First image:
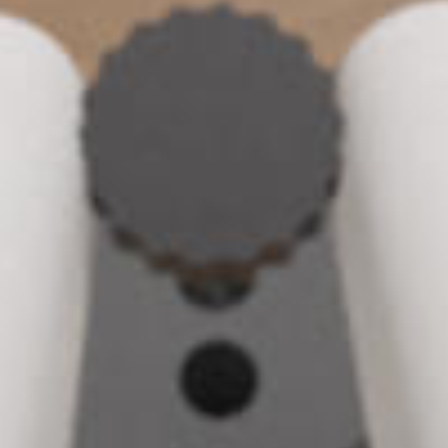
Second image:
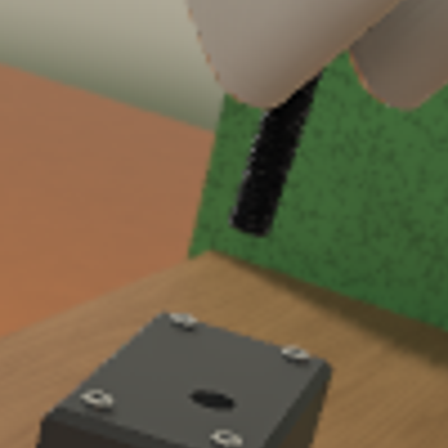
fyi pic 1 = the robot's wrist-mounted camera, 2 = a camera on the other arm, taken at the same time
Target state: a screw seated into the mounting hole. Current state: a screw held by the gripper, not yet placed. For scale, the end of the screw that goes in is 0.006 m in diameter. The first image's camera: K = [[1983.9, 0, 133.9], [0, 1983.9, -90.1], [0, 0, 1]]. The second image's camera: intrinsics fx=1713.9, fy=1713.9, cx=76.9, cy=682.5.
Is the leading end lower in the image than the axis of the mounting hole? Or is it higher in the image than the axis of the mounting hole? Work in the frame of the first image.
higher
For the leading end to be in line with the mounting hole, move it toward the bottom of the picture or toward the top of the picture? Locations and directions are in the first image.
down
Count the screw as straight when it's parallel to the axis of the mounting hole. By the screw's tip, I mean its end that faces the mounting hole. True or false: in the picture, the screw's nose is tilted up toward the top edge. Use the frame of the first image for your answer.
True
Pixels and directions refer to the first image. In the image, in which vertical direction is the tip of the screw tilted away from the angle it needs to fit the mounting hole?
Up
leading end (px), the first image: x=215, y=270
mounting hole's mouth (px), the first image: x=218, y=379
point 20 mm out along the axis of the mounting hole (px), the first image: x=216, y=304
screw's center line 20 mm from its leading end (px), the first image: x=212, y=196
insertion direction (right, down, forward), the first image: [0.04, 0.47, 0.88]
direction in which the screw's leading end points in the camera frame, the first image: [0.05, 0.39, 0.92]
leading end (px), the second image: x=248, y=228
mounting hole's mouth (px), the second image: x=213, y=400
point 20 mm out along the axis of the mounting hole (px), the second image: x=248, y=259
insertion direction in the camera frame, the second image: [-0.19, 0.84, 0.50]
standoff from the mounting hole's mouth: 24 mm
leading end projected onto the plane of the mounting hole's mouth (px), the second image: x=206, y=396
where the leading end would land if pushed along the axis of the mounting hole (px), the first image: x=217, y=363
